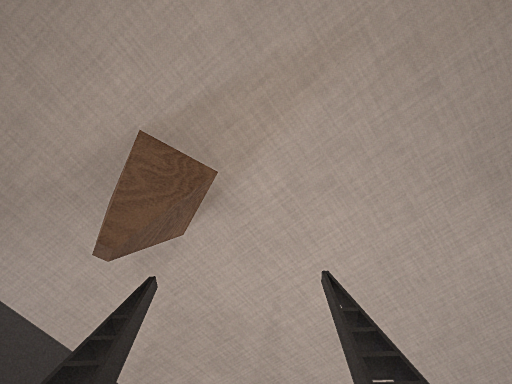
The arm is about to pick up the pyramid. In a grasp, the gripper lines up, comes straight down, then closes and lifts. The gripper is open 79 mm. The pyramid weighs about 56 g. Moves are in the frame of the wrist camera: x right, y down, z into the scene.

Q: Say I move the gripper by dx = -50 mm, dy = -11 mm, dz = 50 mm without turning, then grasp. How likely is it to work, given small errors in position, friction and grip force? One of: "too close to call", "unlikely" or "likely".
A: unlikely
